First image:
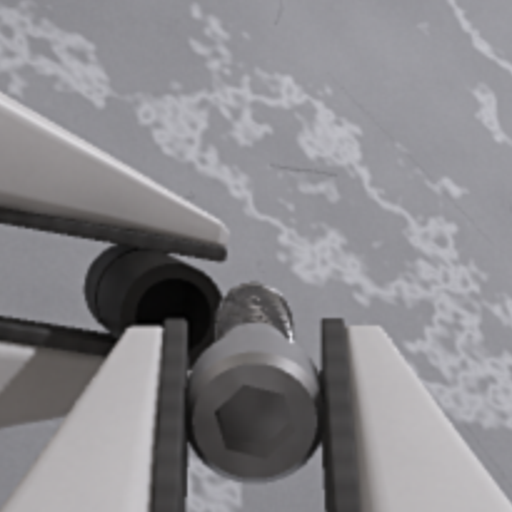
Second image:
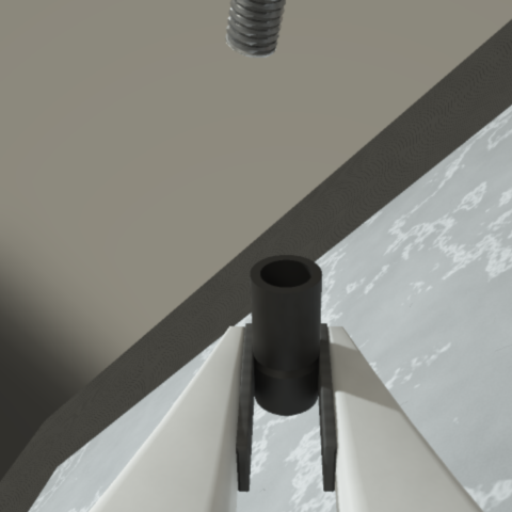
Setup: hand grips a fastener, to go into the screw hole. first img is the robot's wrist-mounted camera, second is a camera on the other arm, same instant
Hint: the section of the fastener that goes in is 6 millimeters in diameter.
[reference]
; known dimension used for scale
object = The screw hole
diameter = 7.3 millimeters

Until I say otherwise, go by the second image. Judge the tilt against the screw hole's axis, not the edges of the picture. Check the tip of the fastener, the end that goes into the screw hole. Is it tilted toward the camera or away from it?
Away from it

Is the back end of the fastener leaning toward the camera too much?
Yes

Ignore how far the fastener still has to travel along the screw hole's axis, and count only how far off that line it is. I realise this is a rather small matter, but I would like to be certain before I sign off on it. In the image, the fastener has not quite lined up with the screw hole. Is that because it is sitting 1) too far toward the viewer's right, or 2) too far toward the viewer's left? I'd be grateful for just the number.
2

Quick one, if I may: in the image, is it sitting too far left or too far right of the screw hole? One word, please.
left

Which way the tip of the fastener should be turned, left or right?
It should be turned to the right.

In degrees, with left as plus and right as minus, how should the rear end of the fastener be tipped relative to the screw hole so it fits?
+11.6°

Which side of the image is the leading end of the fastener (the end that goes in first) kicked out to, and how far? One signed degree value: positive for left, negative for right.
11.6°
